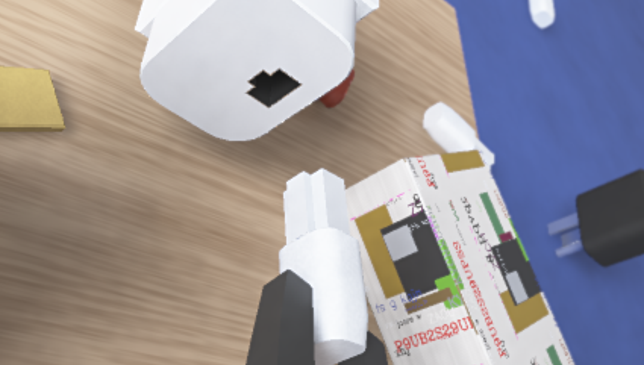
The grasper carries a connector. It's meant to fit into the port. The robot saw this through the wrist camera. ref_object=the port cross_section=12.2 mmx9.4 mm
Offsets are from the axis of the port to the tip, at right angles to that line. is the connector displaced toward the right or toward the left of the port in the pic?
toward the right

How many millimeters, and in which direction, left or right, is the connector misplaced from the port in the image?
11.4 mm, right

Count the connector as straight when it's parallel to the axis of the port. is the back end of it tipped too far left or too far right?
right

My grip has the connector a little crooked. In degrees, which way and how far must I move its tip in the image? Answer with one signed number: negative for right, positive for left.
-8°

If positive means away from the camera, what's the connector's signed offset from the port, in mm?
-7.8 mm

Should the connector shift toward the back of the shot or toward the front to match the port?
Toward the back

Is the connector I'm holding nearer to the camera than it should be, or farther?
It's nearer than it should be.
